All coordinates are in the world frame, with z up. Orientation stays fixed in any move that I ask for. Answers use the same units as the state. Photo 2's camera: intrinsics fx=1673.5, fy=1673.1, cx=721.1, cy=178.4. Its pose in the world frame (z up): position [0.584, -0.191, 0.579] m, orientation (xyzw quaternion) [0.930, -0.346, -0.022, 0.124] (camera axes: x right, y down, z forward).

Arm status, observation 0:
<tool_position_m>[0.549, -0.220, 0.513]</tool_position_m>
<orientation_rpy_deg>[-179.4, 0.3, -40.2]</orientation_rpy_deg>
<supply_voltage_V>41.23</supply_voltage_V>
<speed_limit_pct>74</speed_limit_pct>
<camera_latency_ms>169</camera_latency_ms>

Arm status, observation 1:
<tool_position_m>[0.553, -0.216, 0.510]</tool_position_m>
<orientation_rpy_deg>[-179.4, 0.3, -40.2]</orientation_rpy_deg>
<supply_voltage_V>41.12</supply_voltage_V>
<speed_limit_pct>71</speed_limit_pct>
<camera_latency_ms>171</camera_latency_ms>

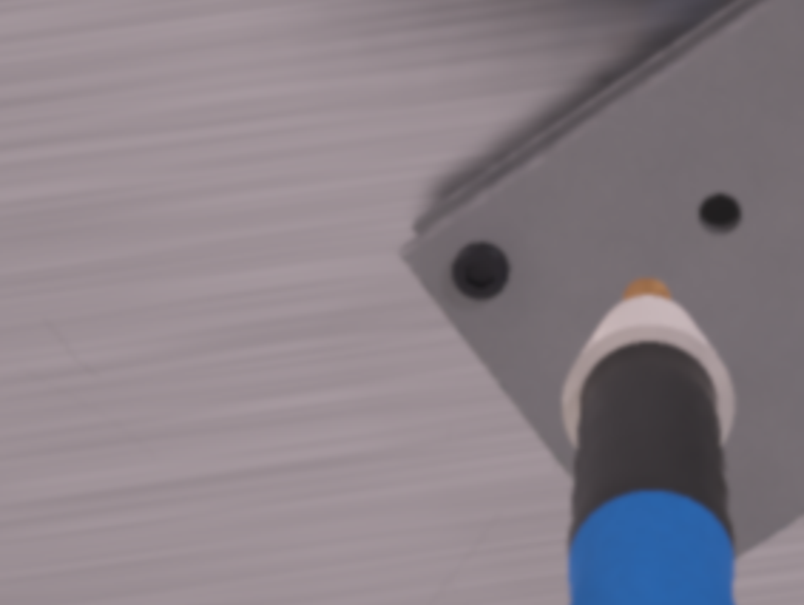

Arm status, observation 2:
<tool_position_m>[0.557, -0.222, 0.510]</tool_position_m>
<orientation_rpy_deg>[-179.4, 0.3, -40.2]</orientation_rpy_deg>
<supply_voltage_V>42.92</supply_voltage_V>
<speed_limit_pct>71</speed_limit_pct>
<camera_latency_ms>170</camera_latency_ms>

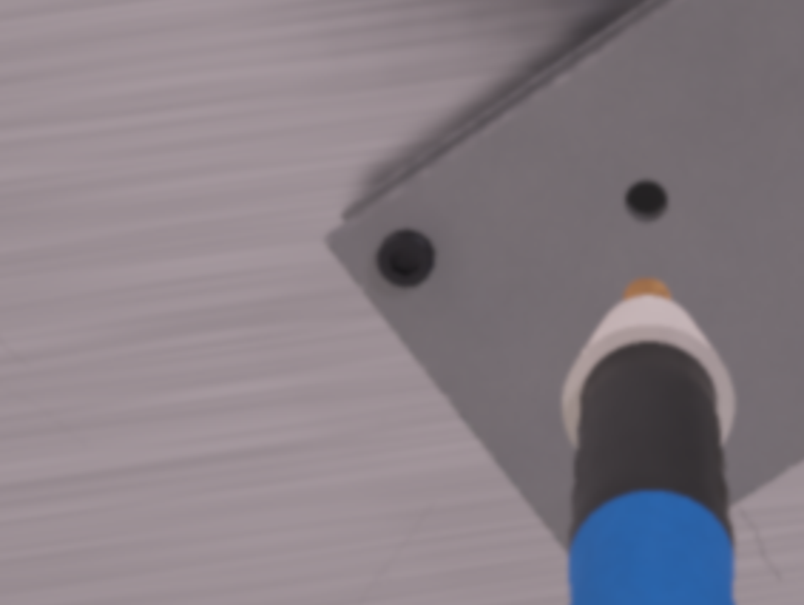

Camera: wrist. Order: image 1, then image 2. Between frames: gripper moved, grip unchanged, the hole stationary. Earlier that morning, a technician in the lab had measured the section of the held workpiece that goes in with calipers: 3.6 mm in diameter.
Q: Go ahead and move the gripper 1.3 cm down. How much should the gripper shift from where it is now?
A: [0.000, 0.000, -0.013]
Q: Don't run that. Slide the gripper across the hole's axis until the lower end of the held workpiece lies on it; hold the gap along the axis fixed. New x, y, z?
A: [0.557, -0.222, 0.510]
